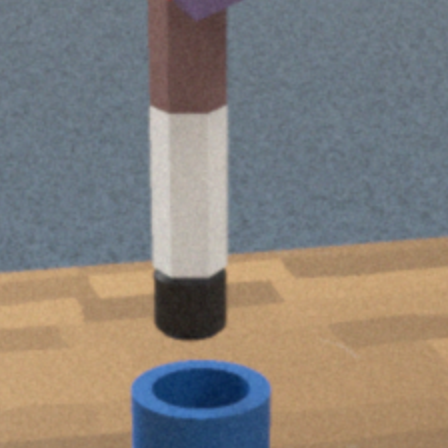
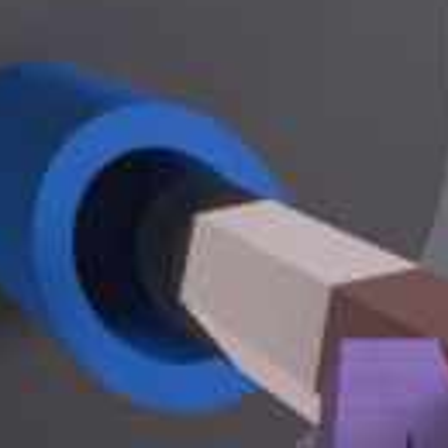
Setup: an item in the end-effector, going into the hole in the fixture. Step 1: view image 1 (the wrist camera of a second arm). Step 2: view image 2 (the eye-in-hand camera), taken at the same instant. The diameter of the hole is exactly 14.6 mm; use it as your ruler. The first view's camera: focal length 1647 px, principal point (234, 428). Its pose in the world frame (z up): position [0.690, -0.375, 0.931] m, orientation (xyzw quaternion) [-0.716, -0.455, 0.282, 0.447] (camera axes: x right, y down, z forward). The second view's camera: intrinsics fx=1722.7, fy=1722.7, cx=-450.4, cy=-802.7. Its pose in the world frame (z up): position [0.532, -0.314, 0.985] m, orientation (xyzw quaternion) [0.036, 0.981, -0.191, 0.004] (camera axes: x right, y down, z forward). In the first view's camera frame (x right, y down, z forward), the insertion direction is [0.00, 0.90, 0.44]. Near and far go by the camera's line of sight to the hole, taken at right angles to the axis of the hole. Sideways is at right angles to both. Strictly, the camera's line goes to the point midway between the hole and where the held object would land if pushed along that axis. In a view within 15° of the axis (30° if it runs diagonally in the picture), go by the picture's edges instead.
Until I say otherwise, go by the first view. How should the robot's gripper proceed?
It's lined up and straight, so guide it straight in.
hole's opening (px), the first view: (201, 388)
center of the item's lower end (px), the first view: (190, 329)
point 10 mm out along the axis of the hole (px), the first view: (200, 325)
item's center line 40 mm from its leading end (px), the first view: (187, 53)
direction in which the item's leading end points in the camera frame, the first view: [0.00, 0.90, 0.44]
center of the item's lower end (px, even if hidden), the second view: (206, 255)
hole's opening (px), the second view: (167, 253)
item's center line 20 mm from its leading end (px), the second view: (313, 317)
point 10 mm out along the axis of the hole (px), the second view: (210, 280)
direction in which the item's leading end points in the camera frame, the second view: [0.02, 0.38, 0.93]
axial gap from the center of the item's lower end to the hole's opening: 9.5 mm
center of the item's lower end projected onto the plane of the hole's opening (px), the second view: (166, 231)
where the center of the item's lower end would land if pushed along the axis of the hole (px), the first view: (191, 389)
